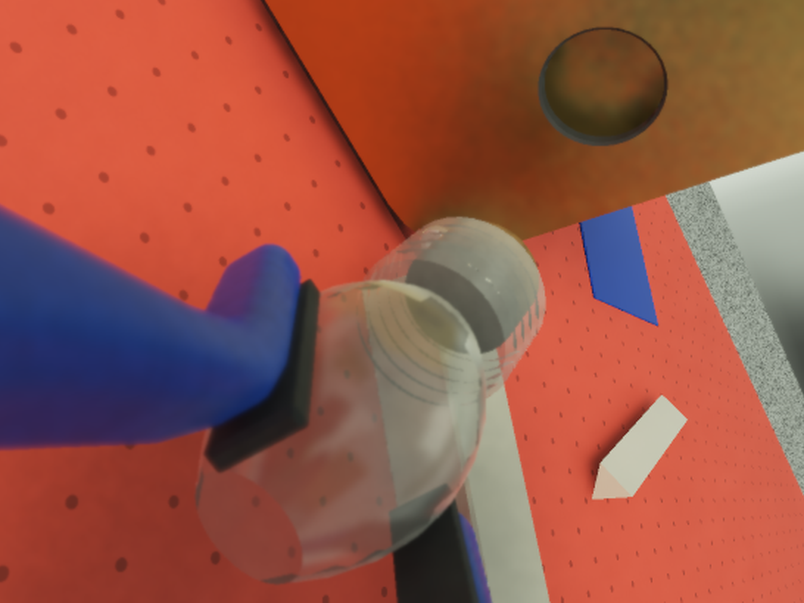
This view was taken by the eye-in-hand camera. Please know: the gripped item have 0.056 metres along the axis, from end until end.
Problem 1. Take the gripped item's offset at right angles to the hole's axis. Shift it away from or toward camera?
Toward
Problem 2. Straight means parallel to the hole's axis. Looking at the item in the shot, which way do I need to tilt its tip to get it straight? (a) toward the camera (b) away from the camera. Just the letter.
a
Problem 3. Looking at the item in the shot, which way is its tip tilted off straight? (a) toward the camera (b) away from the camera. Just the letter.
b
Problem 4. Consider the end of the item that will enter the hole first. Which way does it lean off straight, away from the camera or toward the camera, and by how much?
Away from the camera, 7°
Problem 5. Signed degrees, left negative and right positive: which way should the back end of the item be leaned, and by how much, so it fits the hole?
+8°
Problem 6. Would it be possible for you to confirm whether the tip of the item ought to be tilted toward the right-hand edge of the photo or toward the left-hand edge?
It ought to be tilted toward the left-hand edge.
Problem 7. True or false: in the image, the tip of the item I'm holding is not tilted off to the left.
True
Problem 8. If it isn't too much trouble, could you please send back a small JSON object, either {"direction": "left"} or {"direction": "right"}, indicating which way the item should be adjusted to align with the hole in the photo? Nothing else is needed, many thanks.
{"direction": "right"}
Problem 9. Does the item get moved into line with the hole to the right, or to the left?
right
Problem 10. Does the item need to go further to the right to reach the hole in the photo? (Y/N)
Y
